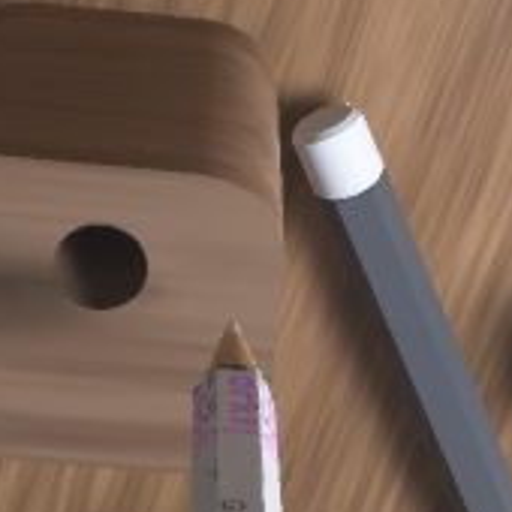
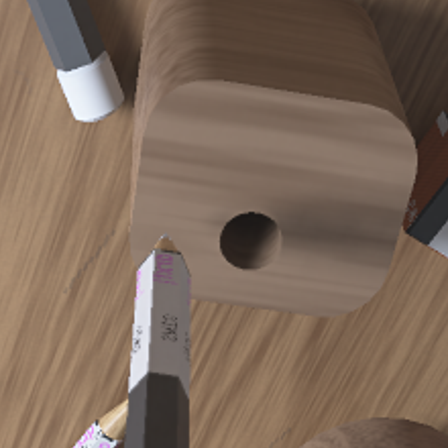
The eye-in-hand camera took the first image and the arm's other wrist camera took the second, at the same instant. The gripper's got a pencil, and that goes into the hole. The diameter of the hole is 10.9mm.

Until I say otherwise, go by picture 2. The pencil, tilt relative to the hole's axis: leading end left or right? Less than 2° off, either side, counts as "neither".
neither
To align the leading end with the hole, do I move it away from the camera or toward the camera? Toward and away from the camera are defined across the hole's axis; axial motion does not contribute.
away
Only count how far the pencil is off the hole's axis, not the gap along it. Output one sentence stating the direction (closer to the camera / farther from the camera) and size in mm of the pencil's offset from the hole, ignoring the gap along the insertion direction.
The pencil is 5.4 mm closer to the camera.
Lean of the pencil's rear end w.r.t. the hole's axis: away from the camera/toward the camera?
toward
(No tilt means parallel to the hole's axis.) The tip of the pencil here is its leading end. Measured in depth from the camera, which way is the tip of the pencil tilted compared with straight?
Away from the camera
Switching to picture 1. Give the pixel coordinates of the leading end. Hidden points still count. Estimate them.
[231, 323]
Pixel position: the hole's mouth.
[99, 267]
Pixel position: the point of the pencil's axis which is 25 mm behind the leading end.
[235, 461]
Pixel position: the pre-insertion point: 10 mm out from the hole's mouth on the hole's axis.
[92, 309]
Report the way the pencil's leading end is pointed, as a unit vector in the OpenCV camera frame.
[-0.04, -0.41, 0.91]
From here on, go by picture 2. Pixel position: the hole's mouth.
[250, 241]
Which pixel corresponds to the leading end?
[165, 235]
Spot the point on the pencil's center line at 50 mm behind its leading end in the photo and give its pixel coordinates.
[159, 386]
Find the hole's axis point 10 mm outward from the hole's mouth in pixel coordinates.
[253, 269]
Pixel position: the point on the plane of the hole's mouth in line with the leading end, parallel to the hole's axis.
[165, 217]
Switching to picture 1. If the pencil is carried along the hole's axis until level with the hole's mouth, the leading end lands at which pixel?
[231, 295]
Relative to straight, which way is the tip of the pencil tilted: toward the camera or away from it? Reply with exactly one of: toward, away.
toward
